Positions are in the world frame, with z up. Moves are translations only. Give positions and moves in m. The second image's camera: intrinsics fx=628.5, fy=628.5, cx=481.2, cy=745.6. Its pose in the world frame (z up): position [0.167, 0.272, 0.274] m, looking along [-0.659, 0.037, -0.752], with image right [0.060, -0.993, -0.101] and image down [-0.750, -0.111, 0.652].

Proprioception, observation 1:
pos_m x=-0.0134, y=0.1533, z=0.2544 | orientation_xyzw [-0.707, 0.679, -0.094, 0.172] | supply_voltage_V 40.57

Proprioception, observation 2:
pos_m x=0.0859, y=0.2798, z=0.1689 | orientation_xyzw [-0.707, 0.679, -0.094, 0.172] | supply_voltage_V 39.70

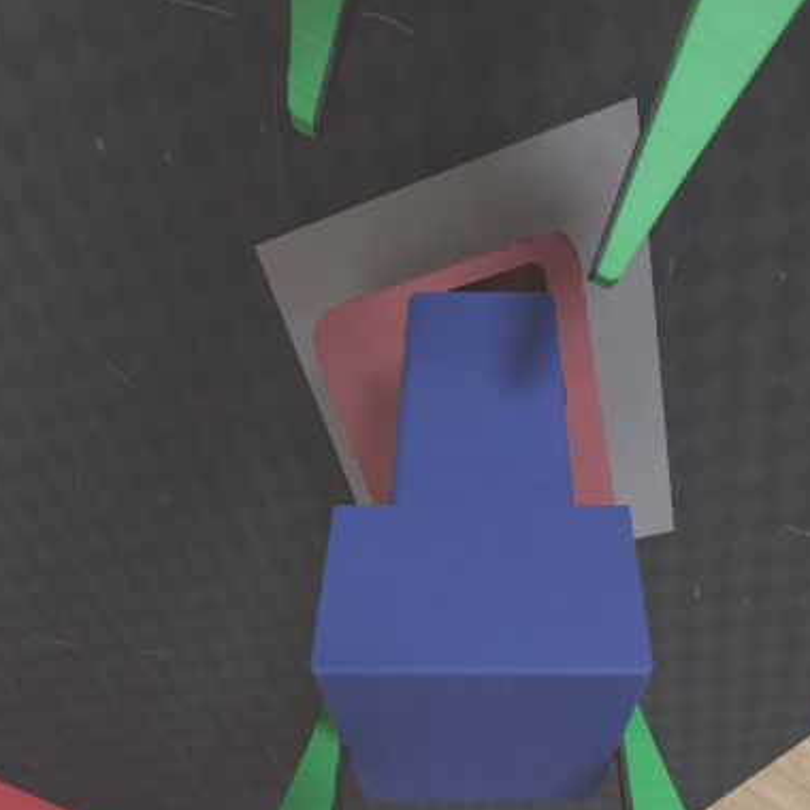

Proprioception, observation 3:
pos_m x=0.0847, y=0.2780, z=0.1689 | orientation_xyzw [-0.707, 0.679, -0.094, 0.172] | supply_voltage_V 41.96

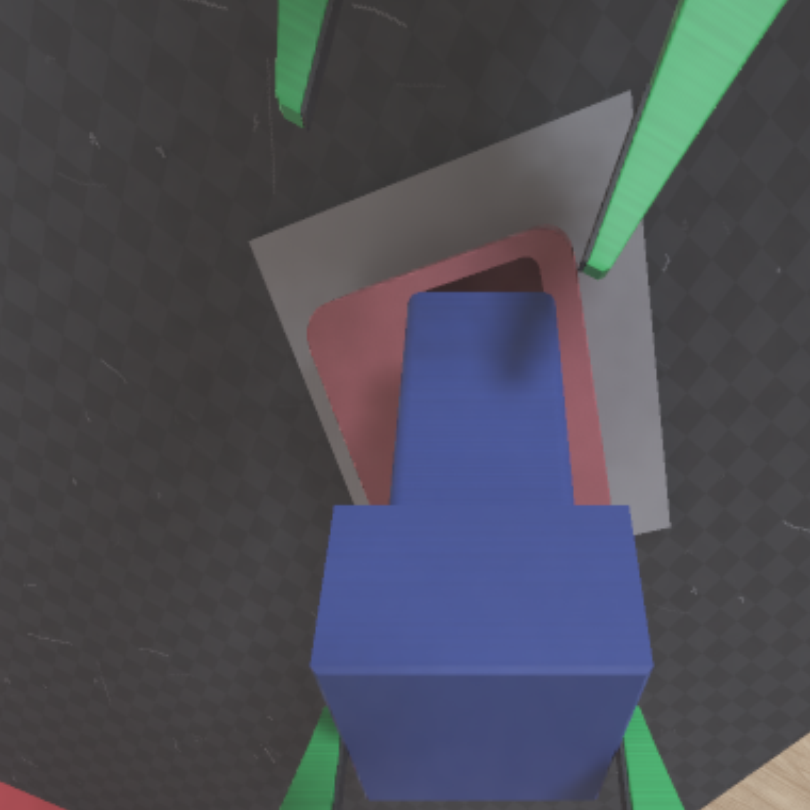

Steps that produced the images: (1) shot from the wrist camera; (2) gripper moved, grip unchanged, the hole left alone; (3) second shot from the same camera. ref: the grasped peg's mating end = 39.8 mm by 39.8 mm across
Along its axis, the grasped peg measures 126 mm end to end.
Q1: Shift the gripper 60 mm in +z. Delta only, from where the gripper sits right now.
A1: x=0.0000, y=0.0000, z=0.0600
